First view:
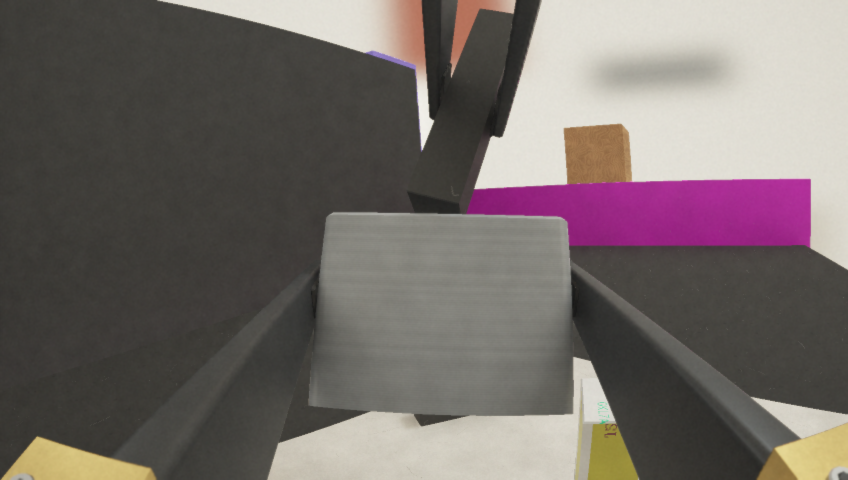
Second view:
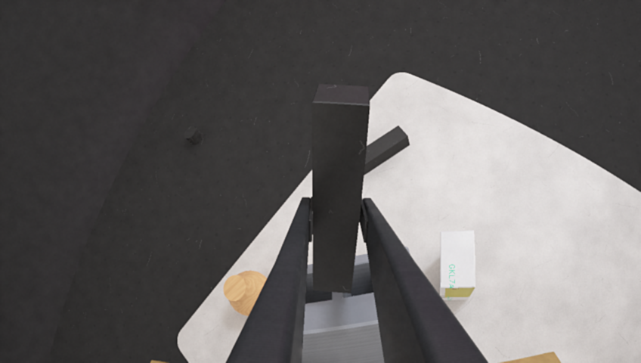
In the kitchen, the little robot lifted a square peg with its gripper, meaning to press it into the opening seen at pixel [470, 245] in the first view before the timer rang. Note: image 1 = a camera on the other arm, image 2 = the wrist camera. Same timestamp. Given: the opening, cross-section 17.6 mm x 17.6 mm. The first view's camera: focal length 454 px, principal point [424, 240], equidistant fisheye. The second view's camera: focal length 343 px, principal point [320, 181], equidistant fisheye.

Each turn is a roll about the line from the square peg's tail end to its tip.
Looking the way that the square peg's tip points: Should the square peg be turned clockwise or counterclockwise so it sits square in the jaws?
Counterclockwise

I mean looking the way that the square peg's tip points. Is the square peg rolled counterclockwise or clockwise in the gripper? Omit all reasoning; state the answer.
Clockwise

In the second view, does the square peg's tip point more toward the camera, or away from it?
Away
